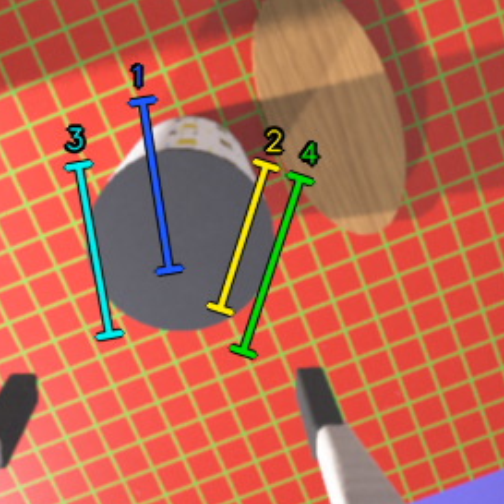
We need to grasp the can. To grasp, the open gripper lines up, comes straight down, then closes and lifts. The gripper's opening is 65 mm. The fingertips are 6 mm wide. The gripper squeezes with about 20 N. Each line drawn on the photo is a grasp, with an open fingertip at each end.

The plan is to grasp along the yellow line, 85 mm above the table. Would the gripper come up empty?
Yes
